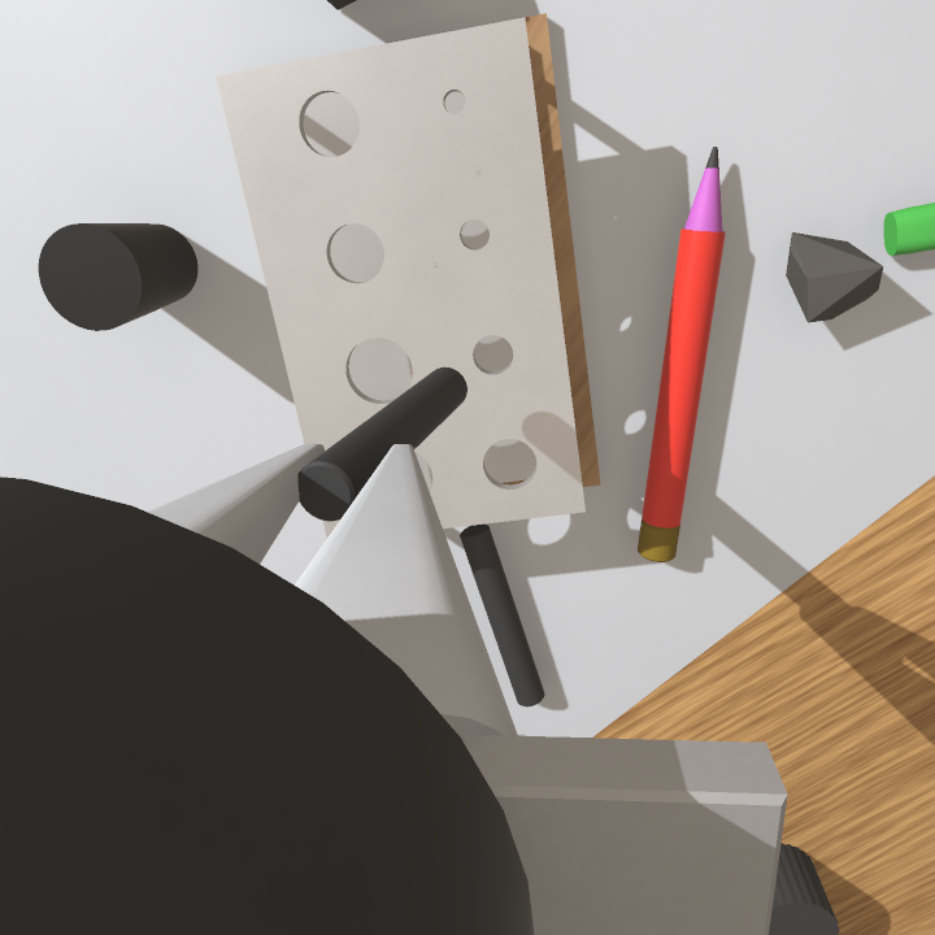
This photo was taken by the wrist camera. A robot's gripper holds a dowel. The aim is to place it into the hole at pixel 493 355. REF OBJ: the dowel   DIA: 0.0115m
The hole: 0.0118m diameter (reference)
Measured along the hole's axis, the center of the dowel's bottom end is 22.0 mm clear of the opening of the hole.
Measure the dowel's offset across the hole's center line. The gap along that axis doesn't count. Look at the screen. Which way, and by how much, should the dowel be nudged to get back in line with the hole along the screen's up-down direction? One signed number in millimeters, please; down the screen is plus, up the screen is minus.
-4.4 mm
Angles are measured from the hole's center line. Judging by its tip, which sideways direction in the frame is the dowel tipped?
Right
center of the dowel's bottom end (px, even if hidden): (447, 387)
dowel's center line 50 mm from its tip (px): (377, 446)
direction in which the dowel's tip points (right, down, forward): [0.25, -0.32, 0.91]
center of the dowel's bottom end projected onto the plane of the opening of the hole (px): (455, 369)
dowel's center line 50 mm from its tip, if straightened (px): (421, 447)
